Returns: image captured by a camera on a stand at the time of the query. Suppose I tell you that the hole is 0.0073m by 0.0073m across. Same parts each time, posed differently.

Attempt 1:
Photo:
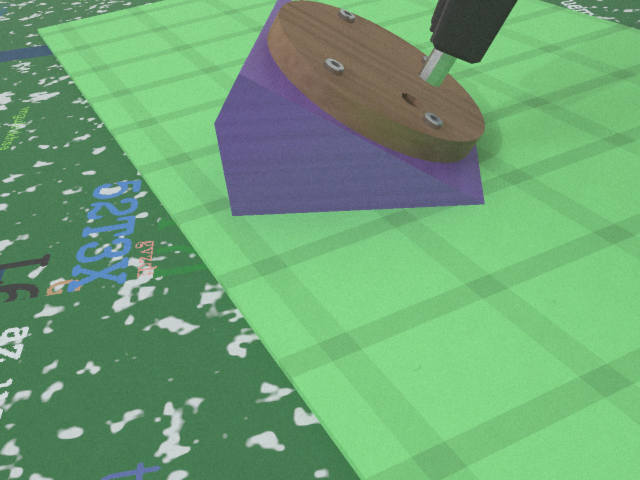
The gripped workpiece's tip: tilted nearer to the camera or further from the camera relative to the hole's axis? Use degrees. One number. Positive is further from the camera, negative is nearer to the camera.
-5
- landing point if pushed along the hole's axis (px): (417, 98)
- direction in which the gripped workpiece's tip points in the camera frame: [-0.47, 0.77, 0.42]
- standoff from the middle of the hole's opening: 0.67 cm

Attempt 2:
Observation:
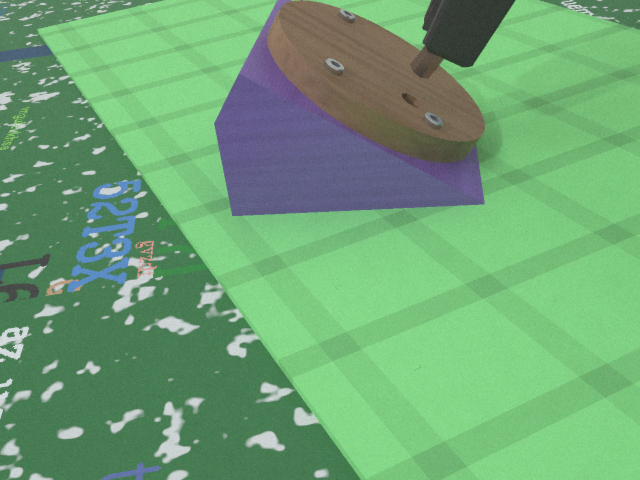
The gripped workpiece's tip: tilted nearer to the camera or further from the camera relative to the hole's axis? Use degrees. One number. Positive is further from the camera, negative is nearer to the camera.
17
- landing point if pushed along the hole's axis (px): (409, 86)
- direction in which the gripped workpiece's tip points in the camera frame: [-0.44, 0.51, 0.74]
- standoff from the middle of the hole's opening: 0.66 cm

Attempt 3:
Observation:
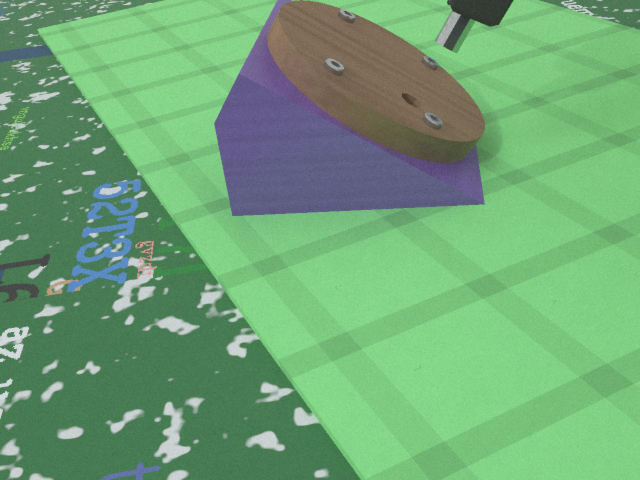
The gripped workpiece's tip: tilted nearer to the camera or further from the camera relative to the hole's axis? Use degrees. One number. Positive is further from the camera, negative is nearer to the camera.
-11
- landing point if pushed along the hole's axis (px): (412, 98)
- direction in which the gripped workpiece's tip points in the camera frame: [-0.46, 0.82, 0.34]
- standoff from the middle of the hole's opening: 1.86 cm

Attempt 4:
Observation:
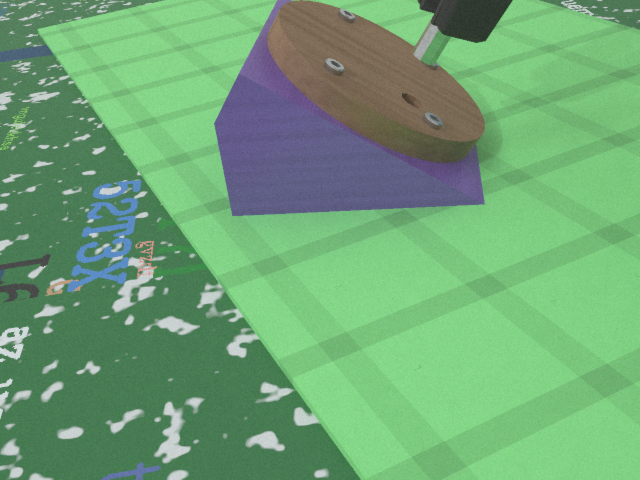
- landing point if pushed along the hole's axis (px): (400, 94)
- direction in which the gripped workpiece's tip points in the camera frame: [-0.45, 0.73, 0.51]
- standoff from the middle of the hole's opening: 1.30 cm

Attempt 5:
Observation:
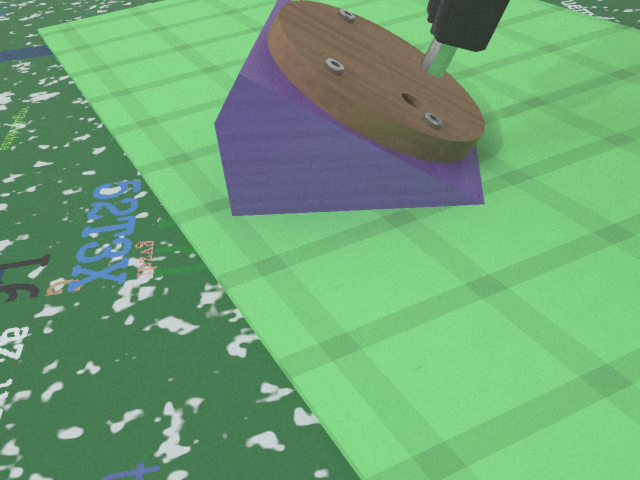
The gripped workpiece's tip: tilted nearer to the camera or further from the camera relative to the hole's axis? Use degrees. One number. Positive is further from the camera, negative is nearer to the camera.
3
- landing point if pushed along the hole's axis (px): (410, 102)
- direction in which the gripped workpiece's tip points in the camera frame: [-0.38, 0.75, 0.55]
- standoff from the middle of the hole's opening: 1.16 cm

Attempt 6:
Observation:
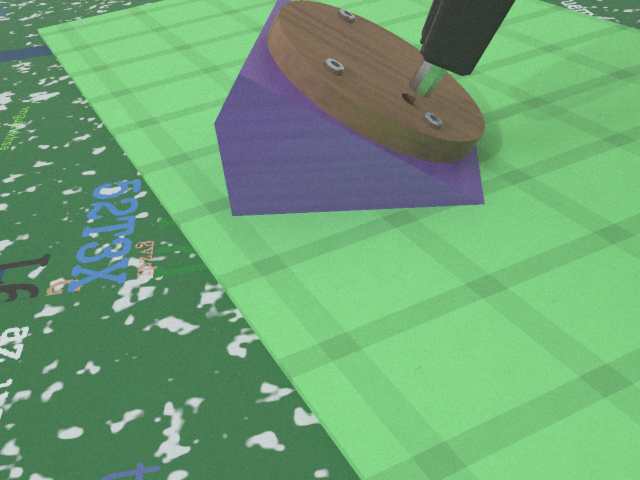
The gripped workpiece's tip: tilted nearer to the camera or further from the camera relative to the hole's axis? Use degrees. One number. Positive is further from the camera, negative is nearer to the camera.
0
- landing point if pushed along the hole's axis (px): (412, 100)
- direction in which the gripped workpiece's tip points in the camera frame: [-0.47, 0.72, 0.51]
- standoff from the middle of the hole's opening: 0.38 cm

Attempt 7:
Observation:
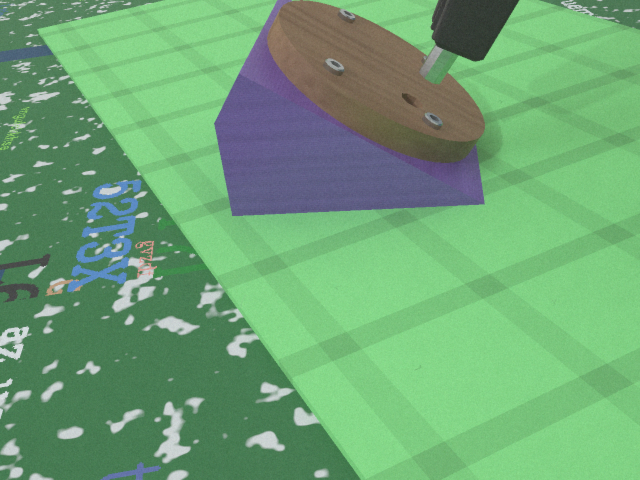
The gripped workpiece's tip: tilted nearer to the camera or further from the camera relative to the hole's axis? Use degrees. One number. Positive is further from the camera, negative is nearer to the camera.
1
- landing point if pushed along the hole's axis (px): (412, 102)
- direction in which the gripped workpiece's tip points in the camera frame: [-0.47, 0.71, 0.53]
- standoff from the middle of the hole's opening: 0.95 cm

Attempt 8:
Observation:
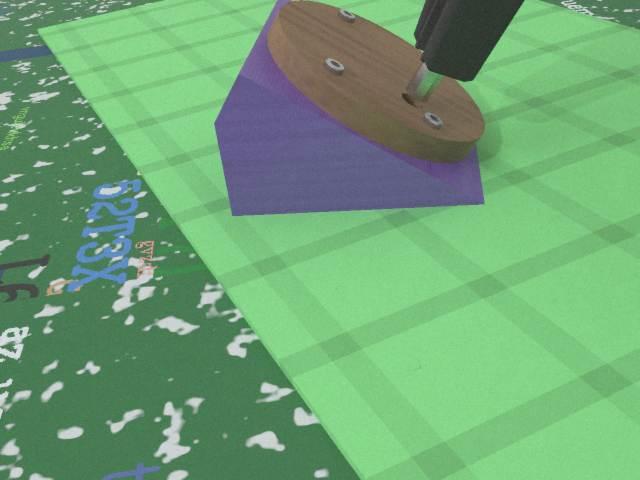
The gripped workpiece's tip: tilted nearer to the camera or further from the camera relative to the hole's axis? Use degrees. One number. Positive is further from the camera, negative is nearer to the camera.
0
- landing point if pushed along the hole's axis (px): (412, 100)
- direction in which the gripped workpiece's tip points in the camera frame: [-0.47, 0.72, 0.51]
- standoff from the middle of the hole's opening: 0.23 cm
